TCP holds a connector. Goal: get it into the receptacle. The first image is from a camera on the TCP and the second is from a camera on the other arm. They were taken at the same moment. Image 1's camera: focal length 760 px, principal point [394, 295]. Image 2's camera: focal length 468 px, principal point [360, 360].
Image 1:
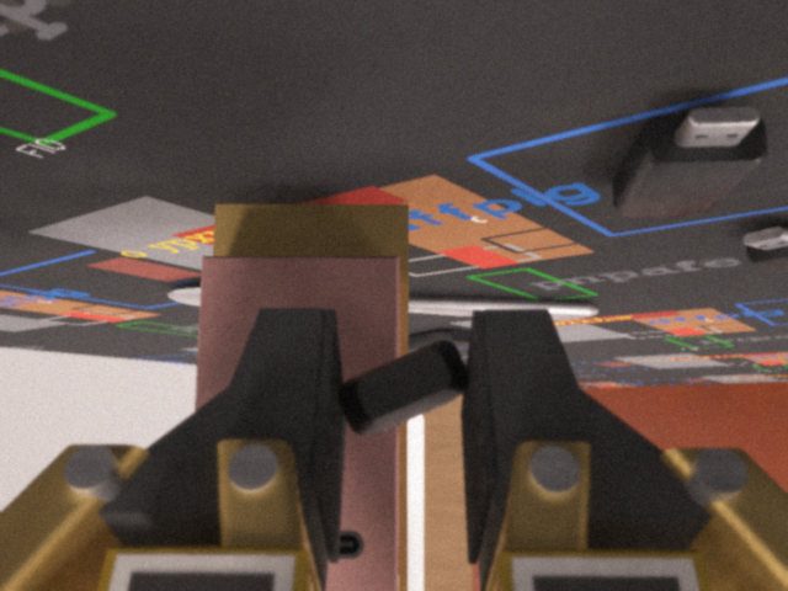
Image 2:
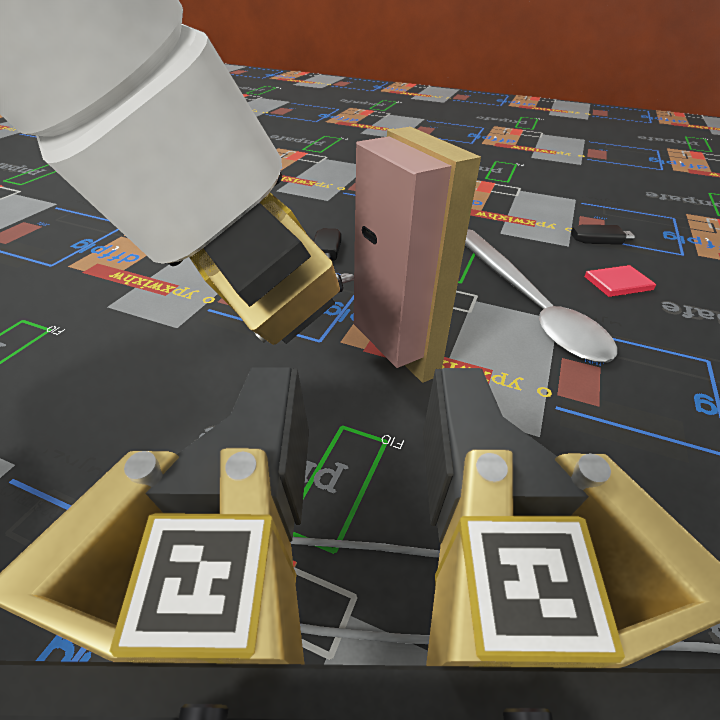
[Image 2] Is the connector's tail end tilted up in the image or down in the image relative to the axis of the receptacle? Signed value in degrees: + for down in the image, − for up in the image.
0

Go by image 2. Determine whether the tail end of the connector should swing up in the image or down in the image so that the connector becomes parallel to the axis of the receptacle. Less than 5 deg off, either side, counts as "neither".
neither

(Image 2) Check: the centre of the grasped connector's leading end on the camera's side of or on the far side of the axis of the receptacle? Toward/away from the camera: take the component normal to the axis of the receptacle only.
Far side

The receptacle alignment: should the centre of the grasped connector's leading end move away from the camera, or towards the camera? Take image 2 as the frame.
Towards
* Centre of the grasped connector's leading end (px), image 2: [349, 276]
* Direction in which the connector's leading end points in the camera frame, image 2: [0.85, -0.33, 0.40]
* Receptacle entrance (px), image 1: [331, 544]

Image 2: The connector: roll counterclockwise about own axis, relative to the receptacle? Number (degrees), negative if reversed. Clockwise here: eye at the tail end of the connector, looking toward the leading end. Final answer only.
+24

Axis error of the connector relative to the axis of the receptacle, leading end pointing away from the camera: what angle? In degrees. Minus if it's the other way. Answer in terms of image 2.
0
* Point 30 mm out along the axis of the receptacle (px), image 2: [290, 255]
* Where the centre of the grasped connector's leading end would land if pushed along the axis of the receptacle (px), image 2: [352, 275]
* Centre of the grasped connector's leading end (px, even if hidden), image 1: [404, 398]
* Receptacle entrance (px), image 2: [369, 235]
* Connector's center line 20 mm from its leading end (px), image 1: [404, 391]
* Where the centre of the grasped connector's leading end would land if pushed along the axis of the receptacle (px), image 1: [404, 399]

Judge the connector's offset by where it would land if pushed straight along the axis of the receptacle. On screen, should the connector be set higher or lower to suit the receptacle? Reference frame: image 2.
higher
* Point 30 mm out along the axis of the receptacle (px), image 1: [306, 582]

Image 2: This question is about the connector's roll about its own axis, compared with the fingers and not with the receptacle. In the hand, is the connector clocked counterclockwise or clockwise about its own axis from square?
Counterclockwise

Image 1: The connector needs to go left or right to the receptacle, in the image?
Left

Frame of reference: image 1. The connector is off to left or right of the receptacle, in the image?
Right
